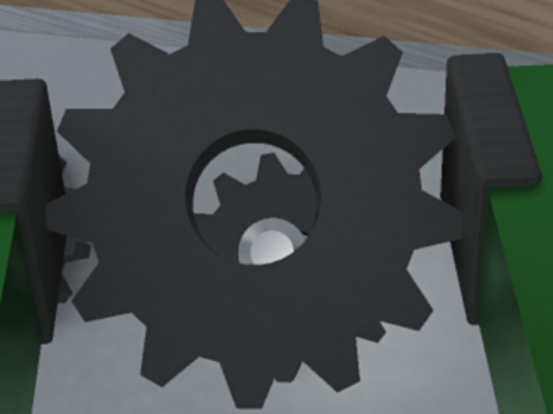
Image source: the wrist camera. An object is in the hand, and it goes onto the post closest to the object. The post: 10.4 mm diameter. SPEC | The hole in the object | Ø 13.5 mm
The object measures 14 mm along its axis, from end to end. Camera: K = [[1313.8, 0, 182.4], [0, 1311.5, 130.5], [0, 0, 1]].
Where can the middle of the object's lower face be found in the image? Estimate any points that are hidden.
[254, 204]
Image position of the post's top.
[271, 252]
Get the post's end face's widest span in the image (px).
43 px
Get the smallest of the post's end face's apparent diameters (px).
42 px
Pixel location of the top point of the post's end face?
[271, 230]
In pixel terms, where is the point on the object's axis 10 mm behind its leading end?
[253, 198]
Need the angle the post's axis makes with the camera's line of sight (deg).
5.2°
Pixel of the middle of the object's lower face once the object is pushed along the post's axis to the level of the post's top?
[284, 236]
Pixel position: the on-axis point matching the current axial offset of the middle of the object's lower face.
[237, 224]
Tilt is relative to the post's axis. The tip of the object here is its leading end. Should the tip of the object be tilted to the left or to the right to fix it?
The tip should be tilted to the right.
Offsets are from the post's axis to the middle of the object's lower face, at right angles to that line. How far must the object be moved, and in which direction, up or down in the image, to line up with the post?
2.2 mm down
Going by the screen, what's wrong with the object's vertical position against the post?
It's high
